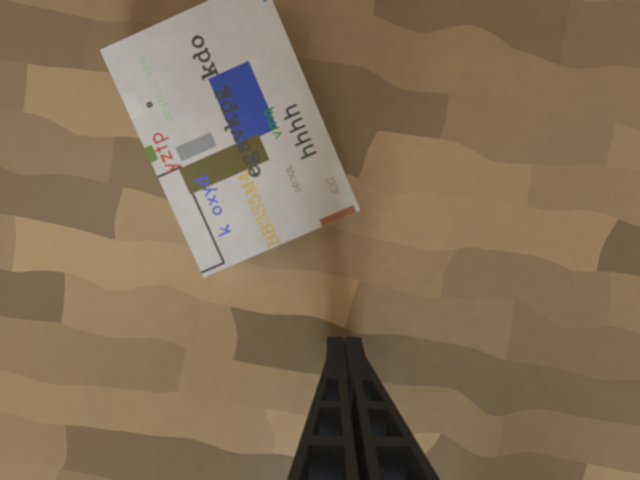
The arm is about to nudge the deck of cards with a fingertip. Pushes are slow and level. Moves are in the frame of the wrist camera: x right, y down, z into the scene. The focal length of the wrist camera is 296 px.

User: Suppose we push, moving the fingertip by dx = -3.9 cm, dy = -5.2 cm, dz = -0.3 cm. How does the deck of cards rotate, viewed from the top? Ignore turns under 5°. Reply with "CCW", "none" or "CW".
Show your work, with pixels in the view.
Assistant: The push goes from [343, 354] to [242, 221].
In the view, it goes mostly up.
The center of mass is at [238, 138].
The push's line passes left of the center of mass.
Pushing up, left of the center of mass, turns it clockwise.
Answer: CW

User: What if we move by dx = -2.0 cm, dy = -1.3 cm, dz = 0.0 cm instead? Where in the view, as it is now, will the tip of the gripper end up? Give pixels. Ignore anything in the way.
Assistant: [293, 322]

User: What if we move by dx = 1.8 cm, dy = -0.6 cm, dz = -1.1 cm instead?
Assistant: [396, 350]

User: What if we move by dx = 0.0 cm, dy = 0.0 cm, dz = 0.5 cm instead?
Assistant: [342, 350]

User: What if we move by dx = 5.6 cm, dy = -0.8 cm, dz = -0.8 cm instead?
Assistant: [495, 341]
